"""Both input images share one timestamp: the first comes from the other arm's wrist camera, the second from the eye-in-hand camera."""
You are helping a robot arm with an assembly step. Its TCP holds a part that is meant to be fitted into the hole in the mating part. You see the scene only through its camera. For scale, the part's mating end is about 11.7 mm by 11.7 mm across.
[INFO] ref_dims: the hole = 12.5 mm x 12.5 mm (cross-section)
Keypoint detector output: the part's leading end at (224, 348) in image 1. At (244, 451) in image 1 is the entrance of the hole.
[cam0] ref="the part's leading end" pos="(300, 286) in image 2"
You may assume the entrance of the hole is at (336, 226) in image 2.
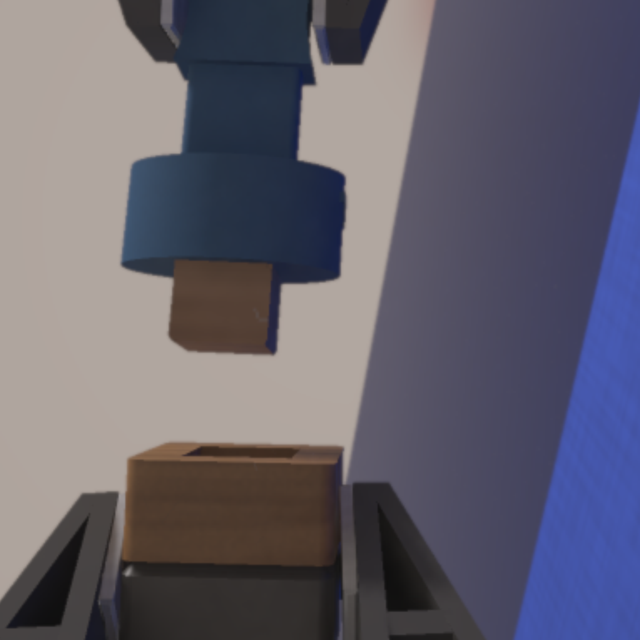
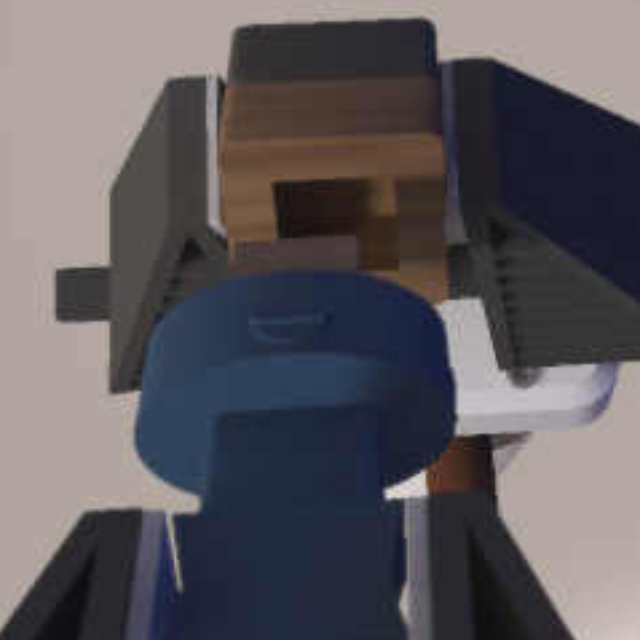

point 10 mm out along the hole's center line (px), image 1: (247, 366)
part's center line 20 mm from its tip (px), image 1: (237, 191)
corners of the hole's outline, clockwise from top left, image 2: (271, 181), (393, 176), (398, 269), (281, 275)
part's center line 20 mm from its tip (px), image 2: (296, 414)
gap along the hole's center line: 12 mm
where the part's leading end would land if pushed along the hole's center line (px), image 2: (304, 209)
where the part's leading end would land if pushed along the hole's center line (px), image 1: (220, 449)
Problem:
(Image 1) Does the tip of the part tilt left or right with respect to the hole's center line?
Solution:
left
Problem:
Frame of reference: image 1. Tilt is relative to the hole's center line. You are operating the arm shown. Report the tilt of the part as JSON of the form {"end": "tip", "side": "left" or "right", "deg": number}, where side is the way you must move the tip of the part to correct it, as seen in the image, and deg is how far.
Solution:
{"end": "tip", "side": "right", "deg": 2.4}
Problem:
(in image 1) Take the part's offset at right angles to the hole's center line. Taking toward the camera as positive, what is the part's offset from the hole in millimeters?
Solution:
-3 mm
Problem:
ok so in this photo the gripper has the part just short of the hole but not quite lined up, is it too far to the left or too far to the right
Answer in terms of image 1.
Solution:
too far to the left
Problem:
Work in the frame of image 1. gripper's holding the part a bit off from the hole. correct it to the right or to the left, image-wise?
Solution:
to the right
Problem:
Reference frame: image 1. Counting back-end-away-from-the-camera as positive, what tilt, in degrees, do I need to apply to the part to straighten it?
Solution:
-6.5 degrees
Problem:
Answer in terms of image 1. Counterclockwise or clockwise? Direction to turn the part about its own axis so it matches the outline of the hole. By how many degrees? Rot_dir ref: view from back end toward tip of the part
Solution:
0.2° counterclockwise
